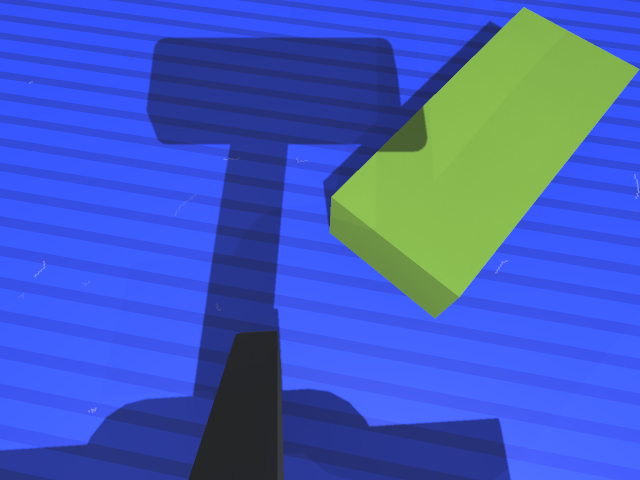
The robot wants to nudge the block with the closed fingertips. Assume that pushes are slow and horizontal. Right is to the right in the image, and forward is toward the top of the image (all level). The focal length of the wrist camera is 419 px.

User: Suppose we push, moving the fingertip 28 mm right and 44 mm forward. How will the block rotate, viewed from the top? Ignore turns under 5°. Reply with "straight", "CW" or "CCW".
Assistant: CW

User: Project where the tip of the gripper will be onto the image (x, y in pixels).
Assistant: (359, 196)

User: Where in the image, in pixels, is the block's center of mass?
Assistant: (482, 152)
